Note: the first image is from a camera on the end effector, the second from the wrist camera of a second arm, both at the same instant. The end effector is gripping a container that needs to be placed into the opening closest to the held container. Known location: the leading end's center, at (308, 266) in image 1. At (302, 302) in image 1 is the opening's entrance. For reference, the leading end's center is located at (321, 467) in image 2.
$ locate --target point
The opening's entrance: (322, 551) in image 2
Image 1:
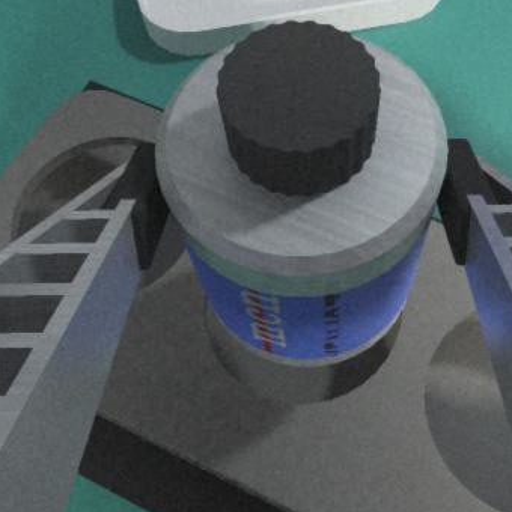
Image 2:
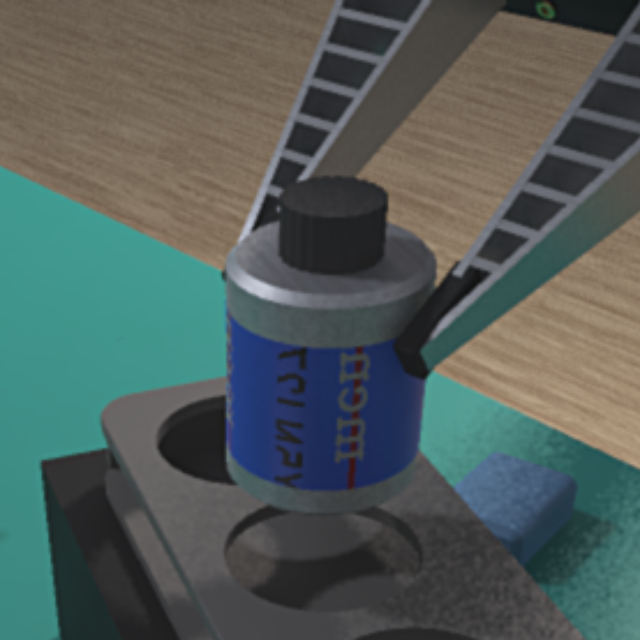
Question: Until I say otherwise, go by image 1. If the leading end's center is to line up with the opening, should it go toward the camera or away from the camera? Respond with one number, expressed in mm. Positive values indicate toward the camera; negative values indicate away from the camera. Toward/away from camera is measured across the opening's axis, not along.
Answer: -0.2
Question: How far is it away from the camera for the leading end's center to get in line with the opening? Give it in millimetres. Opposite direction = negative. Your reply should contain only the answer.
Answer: 0.2
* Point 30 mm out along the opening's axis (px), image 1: (299, 253)
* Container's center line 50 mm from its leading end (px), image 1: (301, 140)
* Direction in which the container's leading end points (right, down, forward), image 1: [0.00, 0.49, 0.87]
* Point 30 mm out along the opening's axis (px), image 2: (327, 444)
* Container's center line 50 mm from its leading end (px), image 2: (330, 263)
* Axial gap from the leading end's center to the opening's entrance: 23.0 mm
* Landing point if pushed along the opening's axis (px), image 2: (317, 548)
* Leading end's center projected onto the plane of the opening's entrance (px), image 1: (310, 302)
